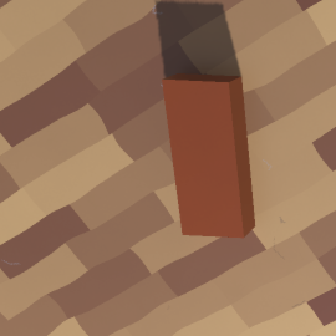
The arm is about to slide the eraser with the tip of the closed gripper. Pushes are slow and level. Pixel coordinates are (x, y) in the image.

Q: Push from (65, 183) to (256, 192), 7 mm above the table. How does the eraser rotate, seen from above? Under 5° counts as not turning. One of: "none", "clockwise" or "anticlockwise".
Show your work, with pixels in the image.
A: In the image, it goes mostly right.
The center of mass is at (211, 157).
The push's line passes below the center of mass.
Pushing right, below the center of mass, turns it counterclockwise.
Answer: anticlockwise
